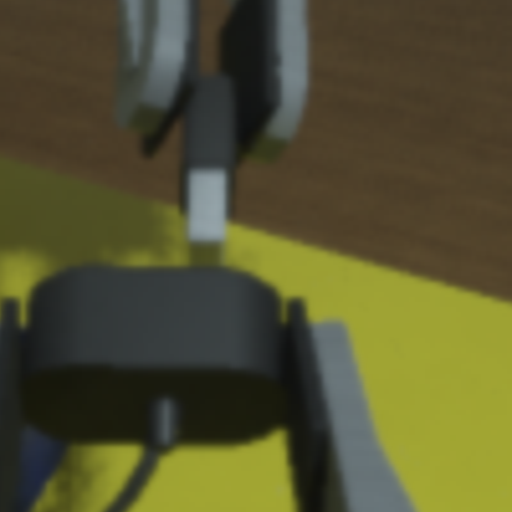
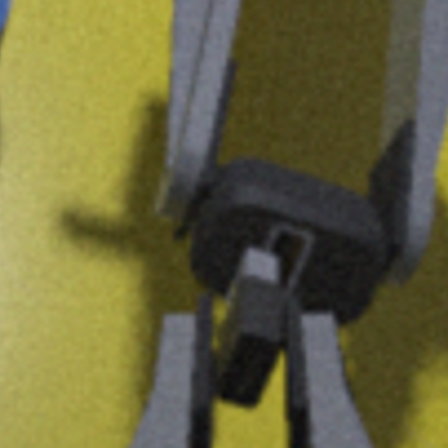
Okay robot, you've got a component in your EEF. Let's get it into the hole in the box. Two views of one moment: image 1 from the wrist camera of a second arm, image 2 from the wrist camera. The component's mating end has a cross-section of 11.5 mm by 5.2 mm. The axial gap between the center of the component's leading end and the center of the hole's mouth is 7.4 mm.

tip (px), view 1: (205, 263)
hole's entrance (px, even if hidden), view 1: (167, 301)
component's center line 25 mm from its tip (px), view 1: (208, 123)
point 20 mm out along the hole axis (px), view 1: (171, 182)
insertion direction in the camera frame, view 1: [-0.03, 0.77, -0.64]
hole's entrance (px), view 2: (281, 262)
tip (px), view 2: (250, 280)
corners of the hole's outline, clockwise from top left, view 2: (278, 228), (308, 238), (283, 295), (254, 285)
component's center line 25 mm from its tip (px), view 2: (249, 358)
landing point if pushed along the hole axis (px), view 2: (250, 261)
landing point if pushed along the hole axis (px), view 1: (204, 308)
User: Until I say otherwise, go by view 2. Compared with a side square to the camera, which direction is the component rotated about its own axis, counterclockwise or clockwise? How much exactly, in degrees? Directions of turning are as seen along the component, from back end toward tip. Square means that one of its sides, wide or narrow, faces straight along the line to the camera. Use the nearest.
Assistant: clockwise, 18.9°
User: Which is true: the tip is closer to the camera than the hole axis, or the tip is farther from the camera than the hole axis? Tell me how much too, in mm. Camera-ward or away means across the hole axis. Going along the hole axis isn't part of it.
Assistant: closer, 0.4 mm
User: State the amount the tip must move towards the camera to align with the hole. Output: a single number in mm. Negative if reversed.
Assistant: -0.4
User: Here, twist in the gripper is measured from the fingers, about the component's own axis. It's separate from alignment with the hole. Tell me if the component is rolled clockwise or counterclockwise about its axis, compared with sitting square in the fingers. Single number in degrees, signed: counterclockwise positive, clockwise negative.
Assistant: -20.5
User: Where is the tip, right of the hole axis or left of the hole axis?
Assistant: left
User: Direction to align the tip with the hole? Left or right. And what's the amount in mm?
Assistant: right, 5.3 mm
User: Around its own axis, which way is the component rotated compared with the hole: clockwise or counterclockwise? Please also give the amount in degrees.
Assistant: counterclockwise, 0.7°
